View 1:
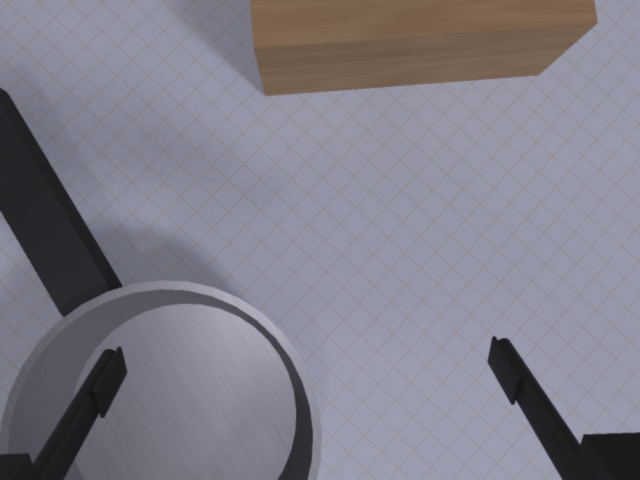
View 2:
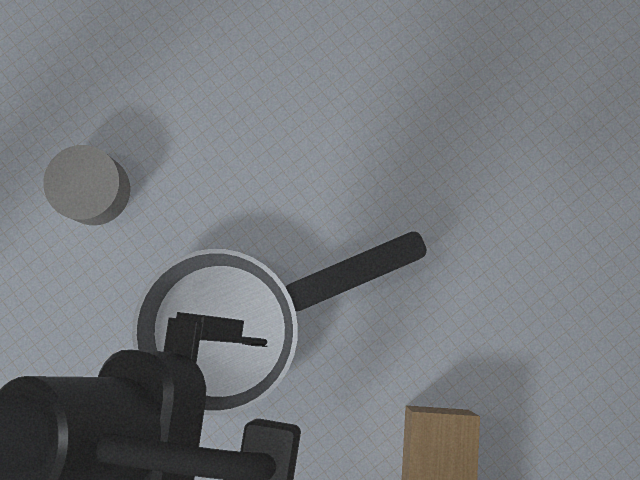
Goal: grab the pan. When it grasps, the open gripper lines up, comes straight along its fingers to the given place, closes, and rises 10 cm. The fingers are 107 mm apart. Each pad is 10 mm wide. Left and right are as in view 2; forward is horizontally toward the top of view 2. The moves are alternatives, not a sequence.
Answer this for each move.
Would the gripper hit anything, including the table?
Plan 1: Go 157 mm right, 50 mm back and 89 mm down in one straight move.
Yes
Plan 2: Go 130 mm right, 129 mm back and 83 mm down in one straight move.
Yes
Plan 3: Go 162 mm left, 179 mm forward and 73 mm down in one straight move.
Yes
